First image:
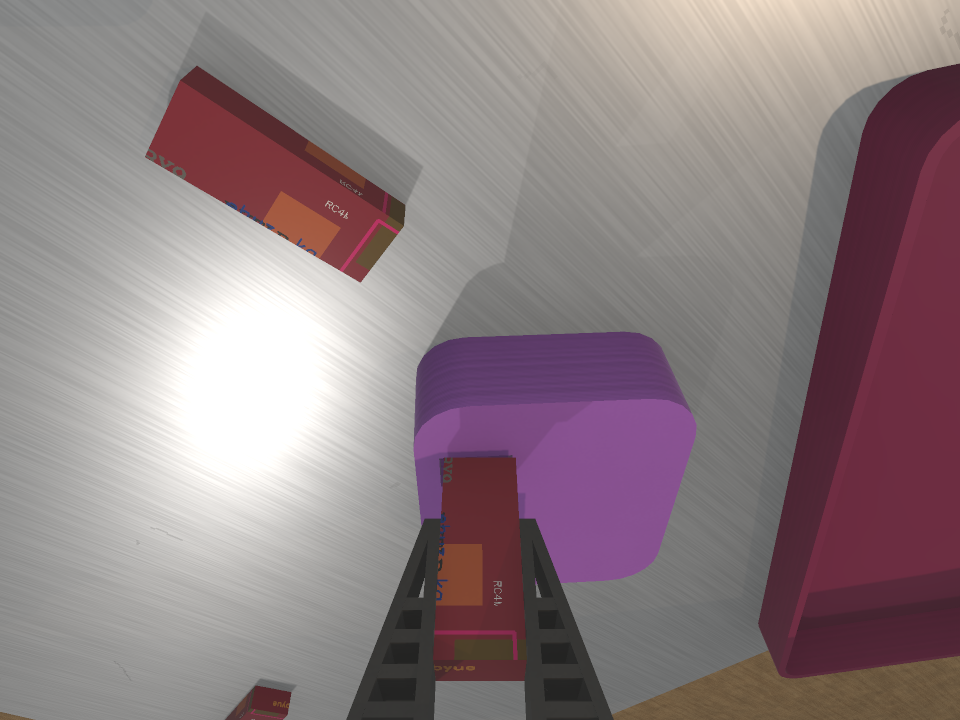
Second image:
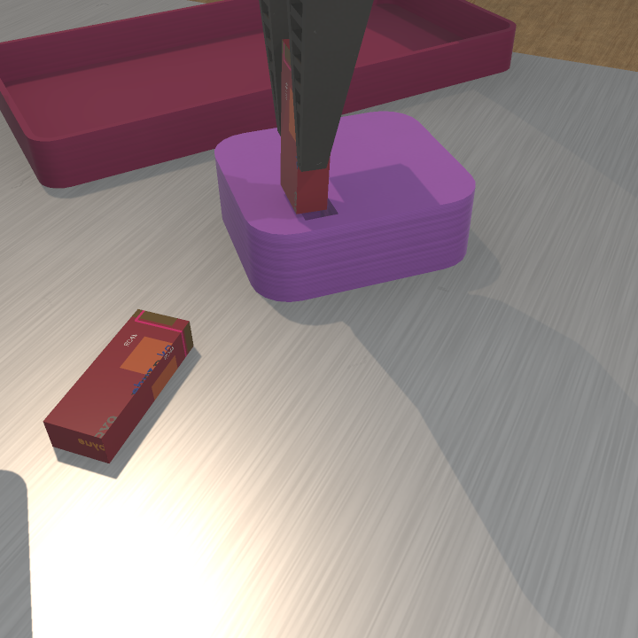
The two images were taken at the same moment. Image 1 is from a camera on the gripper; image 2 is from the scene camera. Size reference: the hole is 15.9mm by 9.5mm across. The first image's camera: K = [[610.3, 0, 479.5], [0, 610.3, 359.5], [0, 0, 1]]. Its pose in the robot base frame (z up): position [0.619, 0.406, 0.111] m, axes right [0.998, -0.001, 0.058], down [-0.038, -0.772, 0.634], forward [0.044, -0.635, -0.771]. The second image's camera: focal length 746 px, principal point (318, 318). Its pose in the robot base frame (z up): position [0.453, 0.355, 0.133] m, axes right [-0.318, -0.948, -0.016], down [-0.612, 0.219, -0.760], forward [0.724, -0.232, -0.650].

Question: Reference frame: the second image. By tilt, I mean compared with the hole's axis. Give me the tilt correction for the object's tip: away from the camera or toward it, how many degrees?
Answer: Toward the camera, 2°
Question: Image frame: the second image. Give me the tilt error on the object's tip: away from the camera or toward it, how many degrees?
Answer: Away from the camera, 2°
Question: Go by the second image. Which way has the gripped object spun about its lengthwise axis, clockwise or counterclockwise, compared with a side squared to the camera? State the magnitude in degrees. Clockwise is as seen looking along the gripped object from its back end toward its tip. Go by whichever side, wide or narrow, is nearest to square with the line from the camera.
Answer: 19 degrees counterclockwise
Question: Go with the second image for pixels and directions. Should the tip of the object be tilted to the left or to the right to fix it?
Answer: The tip should be tilted to the right.
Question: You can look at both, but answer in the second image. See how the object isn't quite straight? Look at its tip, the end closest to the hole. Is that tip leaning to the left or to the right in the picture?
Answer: Left
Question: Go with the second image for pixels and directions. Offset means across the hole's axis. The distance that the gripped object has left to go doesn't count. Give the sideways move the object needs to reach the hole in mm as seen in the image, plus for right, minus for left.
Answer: +2.7 mm
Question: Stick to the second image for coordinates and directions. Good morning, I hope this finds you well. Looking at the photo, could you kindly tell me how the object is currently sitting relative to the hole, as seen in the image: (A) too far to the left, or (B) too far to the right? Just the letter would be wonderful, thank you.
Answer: A
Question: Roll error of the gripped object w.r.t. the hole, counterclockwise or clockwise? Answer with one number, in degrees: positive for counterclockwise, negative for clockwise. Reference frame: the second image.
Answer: 0
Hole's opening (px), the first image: (476, 471)
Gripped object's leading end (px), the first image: (480, 470)
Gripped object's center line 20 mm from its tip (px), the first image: (480, 554)
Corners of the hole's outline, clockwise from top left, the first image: (439, 458), (512, 455), (511, 483), (440, 486)
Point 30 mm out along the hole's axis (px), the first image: (484, 598)
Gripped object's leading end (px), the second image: (303, 196)
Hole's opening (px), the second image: (312, 202)
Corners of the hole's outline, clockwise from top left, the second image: (288, 191), (319, 185), (338, 213), (305, 220)
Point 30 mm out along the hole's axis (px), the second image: (310, 99)
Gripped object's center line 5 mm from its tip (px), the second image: (303, 181)
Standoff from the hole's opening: 1.9 mm
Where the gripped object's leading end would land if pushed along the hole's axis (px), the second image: (303, 202)
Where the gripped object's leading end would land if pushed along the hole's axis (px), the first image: (479, 463)
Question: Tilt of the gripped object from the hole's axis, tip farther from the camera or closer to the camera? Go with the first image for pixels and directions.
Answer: Closer
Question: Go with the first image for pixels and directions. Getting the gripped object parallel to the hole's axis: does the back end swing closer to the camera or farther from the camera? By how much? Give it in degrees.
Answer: 2 degrees closer
